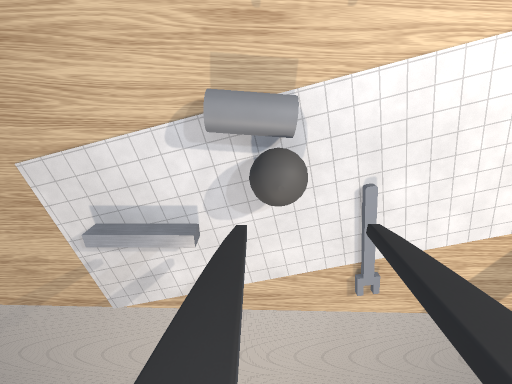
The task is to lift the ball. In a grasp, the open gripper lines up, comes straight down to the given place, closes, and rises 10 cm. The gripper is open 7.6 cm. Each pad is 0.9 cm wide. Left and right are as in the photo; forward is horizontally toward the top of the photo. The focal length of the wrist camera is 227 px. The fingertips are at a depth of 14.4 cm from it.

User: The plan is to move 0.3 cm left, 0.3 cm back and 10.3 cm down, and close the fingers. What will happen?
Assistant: It's held firmly, and lifts cleanly.

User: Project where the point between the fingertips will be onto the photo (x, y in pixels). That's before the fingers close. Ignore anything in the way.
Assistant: (283, 178)

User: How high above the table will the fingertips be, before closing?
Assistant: 3.8 cm

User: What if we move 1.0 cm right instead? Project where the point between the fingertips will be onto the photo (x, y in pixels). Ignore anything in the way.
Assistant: (322, 229)

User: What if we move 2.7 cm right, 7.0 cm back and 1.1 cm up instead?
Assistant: (339, 321)

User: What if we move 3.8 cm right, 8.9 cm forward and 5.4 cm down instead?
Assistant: (356, 79)

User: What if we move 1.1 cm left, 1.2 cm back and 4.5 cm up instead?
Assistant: (301, 303)
